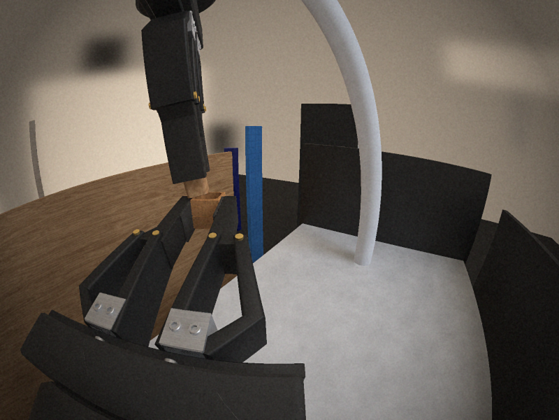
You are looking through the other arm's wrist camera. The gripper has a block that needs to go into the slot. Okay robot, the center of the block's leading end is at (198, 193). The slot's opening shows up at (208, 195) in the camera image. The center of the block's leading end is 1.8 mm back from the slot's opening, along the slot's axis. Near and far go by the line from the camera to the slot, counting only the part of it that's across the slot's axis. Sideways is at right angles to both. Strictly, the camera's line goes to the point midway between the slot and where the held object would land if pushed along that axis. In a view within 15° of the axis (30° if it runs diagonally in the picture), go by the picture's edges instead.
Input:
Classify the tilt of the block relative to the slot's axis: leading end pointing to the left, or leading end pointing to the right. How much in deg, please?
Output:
Right, 10.8°
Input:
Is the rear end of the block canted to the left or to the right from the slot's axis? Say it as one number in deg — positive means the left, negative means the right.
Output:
10.8
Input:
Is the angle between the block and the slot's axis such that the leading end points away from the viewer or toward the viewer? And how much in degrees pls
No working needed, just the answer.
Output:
Away, 0.7°
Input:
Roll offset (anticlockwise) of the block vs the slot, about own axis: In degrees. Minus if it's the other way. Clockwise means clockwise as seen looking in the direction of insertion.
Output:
12.4
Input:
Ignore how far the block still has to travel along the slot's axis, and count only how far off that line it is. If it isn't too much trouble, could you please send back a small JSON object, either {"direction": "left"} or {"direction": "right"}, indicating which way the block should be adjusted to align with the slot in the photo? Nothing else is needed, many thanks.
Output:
{"direction": "right"}
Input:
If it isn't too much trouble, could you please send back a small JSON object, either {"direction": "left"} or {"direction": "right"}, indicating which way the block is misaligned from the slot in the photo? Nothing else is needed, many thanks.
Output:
{"direction": "left"}
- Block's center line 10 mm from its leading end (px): (195, 181)
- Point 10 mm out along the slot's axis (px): (207, 183)
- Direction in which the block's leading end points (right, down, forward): [0.15, 0.90, 0.40]
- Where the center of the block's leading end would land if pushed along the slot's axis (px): (199, 195)
